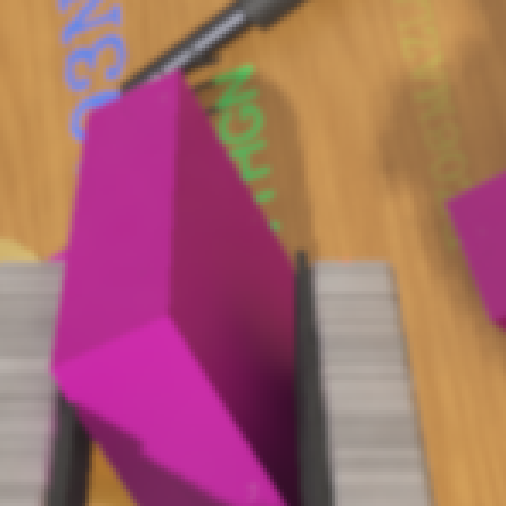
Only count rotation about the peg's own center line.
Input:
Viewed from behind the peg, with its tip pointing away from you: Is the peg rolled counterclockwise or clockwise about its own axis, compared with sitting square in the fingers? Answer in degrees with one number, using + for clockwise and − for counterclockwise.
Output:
-28
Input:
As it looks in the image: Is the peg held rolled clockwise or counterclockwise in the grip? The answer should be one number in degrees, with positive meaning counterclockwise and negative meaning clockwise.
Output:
28
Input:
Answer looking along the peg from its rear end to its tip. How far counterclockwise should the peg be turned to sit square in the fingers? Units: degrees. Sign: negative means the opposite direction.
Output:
-28
